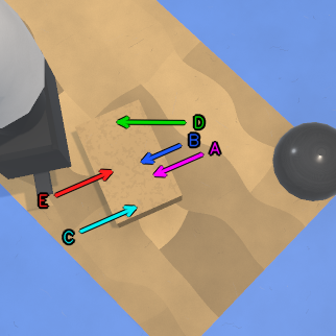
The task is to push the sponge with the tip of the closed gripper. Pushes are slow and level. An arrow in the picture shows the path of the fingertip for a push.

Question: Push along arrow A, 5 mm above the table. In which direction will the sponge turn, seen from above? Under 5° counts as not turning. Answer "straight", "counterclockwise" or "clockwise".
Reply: clockwise
